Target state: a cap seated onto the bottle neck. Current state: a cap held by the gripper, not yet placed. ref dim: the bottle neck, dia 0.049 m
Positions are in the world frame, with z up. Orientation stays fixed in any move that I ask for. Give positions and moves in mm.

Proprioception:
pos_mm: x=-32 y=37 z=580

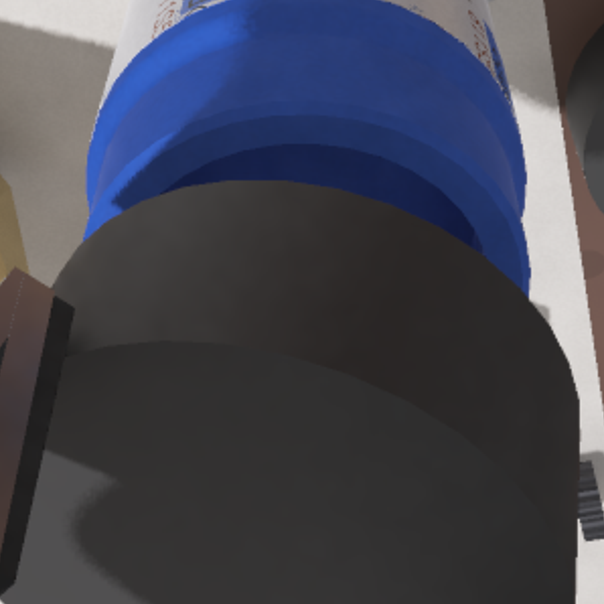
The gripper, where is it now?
x=-32 y=37 z=580

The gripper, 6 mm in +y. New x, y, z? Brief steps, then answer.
Now at x=-32 y=37 z=580
Move by x=0 y=6 z=0
x: -32 + 0 = -32
y: 37 + 6 = 43
z: 580 + 0 = 580
Answer: x=-32 y=43 z=580

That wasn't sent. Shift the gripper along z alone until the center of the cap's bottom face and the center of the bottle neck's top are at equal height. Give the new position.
x=-32 y=37 z=565
